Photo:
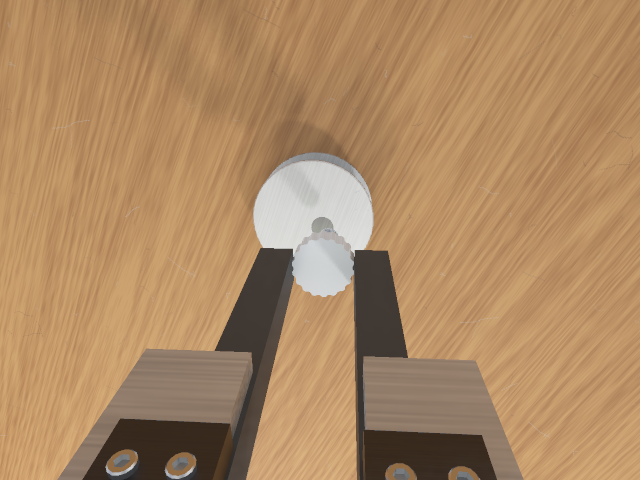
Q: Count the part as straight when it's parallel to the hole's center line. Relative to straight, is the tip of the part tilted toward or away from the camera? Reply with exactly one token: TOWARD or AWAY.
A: AWAY
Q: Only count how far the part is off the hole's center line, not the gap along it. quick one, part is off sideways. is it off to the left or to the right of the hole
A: to the right
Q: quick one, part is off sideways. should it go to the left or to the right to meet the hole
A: to the left
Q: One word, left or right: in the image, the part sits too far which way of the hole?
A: right
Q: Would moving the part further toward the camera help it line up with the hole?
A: No
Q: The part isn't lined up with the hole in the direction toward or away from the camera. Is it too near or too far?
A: Too near
